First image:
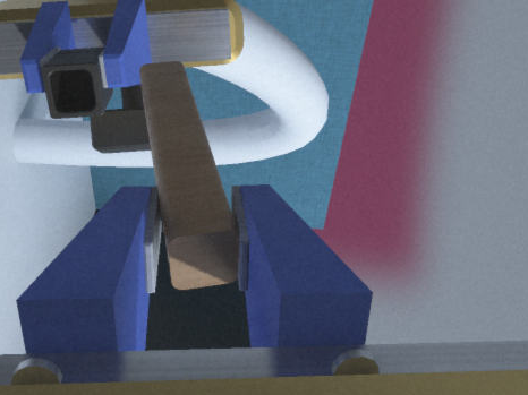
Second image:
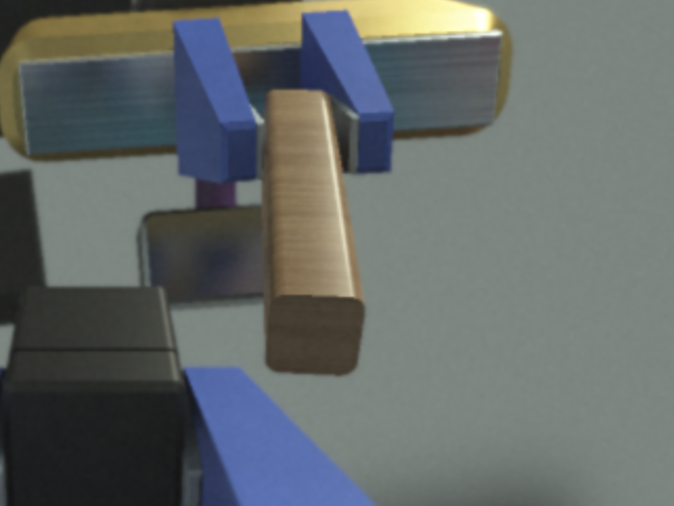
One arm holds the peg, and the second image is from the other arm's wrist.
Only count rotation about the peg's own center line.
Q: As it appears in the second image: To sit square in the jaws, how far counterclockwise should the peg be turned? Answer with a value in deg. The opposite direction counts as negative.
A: 2
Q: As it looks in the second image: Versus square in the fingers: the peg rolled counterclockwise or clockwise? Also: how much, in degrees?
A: clockwise, 2°
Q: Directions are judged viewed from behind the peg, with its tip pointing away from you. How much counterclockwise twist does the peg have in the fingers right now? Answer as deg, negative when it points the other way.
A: 2
